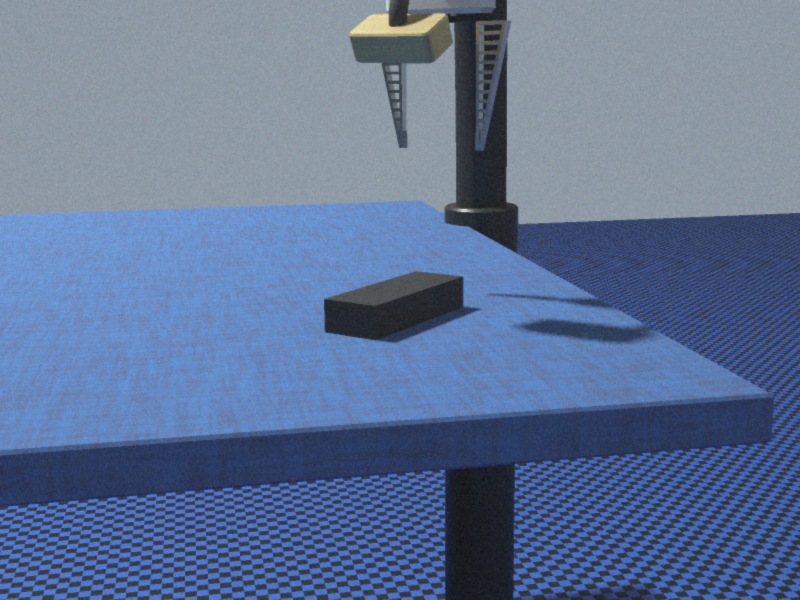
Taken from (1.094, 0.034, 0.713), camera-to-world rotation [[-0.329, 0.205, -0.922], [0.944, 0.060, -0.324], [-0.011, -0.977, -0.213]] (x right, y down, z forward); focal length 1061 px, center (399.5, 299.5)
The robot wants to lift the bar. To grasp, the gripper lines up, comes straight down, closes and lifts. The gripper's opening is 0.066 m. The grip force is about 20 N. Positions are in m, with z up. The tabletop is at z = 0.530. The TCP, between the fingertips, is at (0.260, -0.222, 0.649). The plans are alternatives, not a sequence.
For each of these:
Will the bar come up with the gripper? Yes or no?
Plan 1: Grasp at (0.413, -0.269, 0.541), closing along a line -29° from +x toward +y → No
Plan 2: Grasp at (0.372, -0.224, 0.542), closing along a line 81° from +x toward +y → Yes
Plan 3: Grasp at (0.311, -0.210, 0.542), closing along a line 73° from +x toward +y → Yes
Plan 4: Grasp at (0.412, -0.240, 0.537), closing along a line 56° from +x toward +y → Yes
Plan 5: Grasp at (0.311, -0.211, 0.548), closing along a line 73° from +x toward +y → Yes
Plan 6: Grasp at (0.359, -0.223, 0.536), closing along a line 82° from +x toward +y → Yes
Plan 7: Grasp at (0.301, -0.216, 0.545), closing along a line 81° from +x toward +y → No
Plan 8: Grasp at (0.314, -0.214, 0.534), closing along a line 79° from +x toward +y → Yes
